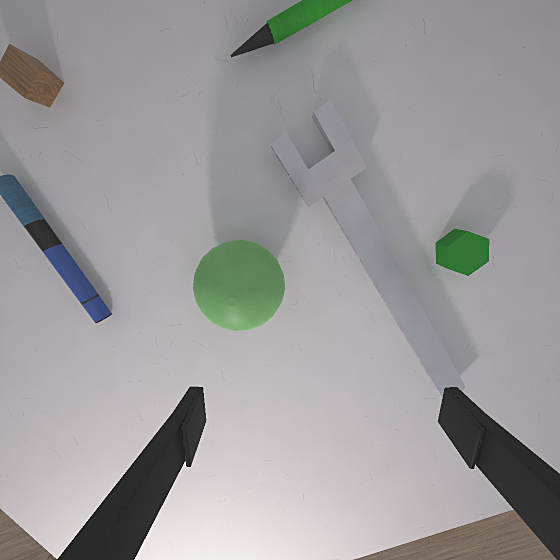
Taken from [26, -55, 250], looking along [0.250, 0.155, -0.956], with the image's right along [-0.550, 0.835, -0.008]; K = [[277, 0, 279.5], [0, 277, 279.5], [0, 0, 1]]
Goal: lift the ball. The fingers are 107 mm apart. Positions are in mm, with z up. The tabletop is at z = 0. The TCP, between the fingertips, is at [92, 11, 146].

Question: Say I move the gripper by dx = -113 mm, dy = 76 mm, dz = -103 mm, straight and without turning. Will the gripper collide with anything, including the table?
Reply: No

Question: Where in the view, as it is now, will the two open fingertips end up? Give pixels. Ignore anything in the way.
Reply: [402, 249] and [545, 249]

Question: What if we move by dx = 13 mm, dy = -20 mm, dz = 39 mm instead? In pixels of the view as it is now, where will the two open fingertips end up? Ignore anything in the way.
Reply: [97, 490] and [431, 493]

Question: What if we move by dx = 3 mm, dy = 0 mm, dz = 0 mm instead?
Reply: [202, 407] and [436, 408]

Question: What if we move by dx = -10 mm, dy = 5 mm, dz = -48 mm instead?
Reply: [240, 341] and [415, 341]

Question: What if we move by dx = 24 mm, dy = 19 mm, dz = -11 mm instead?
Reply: [220, 436] and [425, 437]
